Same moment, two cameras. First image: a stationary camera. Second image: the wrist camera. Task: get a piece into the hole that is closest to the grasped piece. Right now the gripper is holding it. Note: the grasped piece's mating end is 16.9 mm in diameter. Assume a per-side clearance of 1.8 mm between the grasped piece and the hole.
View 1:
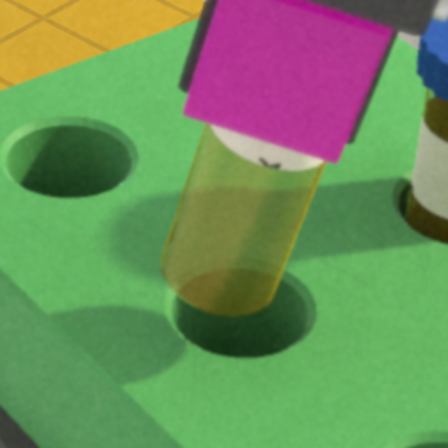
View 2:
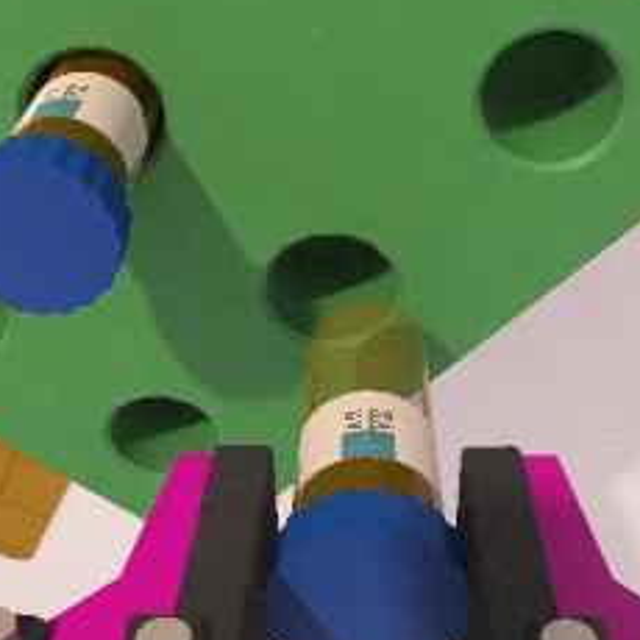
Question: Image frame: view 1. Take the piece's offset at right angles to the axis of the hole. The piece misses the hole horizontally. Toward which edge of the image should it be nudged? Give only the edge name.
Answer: right
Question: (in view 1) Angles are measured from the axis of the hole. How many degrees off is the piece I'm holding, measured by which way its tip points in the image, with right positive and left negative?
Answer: -12°
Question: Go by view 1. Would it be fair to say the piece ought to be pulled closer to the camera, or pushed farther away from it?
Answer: pushed
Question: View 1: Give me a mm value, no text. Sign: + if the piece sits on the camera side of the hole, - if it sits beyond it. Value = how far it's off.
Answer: 5.2
